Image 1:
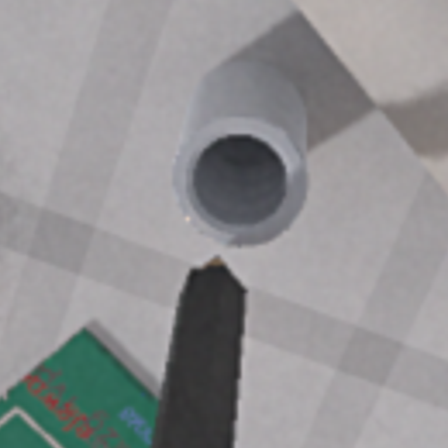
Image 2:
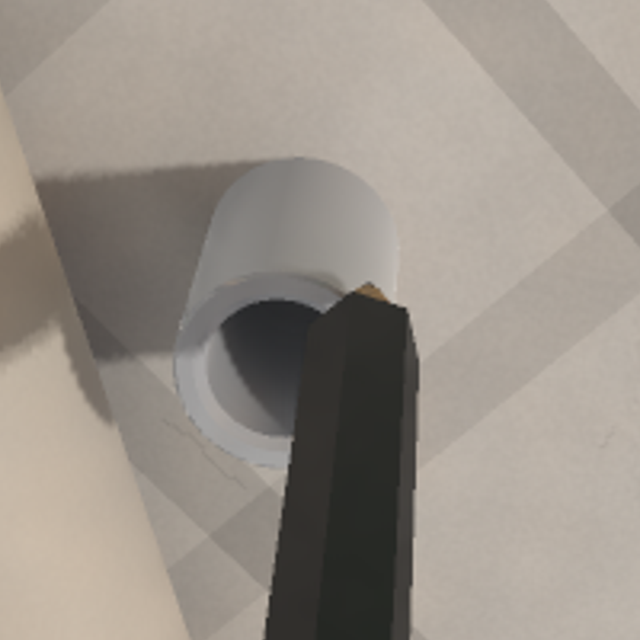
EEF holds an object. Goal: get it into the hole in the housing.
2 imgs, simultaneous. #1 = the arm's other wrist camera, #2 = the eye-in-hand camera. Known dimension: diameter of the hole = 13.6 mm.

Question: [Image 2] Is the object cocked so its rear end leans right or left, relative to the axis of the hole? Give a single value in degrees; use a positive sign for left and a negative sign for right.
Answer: -1
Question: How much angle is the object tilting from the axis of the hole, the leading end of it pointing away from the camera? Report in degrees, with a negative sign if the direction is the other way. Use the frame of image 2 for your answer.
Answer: 1
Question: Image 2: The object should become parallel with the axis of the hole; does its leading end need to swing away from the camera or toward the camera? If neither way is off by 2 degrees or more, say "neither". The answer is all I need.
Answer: neither
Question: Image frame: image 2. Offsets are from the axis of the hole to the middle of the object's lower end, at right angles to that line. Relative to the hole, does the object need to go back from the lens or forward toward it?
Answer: Back from the lens, 9.8 mm.
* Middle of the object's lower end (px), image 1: (217, 258)
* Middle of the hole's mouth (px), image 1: (240, 183)
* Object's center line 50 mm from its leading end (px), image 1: (196, 418)
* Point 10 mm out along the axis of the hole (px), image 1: (237, 206)
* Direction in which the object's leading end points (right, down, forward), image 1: [-0.03, -0.53, 0.85]
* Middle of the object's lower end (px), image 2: (369, 287)
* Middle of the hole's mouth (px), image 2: (280, 373)
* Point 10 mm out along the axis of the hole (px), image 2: (271, 419)
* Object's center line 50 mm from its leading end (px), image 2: (347, 540)
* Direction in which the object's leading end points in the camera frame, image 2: [-0.06, -0.49, 0.87]
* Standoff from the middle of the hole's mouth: 0.2 mm
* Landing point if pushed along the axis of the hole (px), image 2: (369, 286)
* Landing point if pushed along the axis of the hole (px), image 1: (217, 258)
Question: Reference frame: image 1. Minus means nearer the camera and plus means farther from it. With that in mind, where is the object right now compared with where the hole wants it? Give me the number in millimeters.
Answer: +11.6 mm
